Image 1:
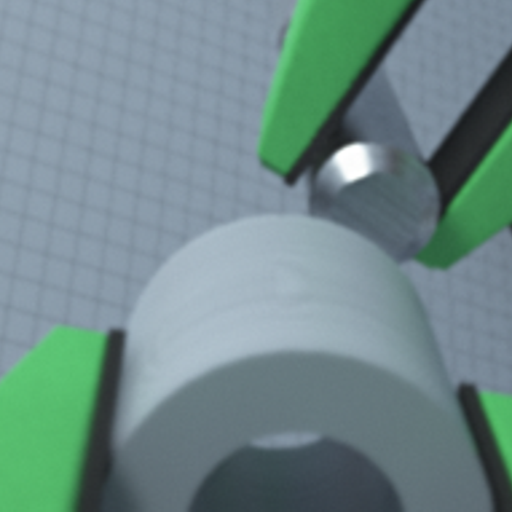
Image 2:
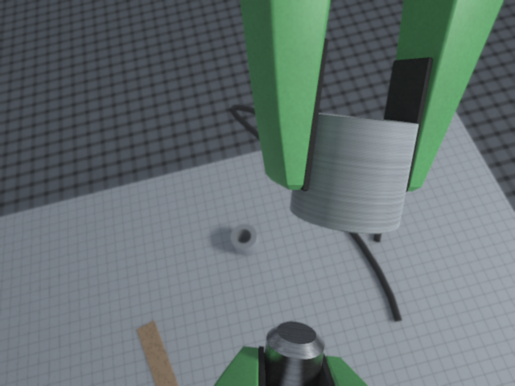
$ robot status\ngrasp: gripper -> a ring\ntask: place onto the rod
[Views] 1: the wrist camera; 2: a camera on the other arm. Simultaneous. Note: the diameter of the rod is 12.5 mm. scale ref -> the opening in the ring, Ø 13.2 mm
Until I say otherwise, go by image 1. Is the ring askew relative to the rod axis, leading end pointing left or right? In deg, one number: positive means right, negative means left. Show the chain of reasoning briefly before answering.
Leading end at [279, 364]
10 mm back along its center line: [286, 437]
If it were straight, that would be at [285, 438]
The difference has a component of 1.3 px right
At about 14.99 px/mm, that's 1.3 / 14.99 = 0.1 mm
Its tail end leans asin(0.1 / 10) = 1° that way, so its leading end points left
Answer: -1
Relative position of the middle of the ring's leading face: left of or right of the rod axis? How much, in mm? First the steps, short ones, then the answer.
Leading end at [279, 364], rod at [375, 215]
Gap along the axis ≈ 24.9 mm
Pushed straight on, it lands at [269, 232]
Its miss has a component of 107.2 px left
Scale that way ≈ 10.72 px/mm
Offset = 107.2 / 10.72 = 10.0 mm
Answer: Left, 10.0 mm
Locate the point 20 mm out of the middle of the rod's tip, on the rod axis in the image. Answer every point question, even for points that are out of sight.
[404, 313]
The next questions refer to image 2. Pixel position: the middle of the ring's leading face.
[342, 215]
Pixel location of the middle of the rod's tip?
[296, 332]
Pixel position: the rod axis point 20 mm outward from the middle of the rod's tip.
[308, 244]
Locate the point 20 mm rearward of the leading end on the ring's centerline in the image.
[357, 122]
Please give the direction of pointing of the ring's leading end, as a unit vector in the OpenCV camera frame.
[-0.10, 0.97, 0.23]
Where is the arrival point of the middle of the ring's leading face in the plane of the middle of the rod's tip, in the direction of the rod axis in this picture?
[326, 319]
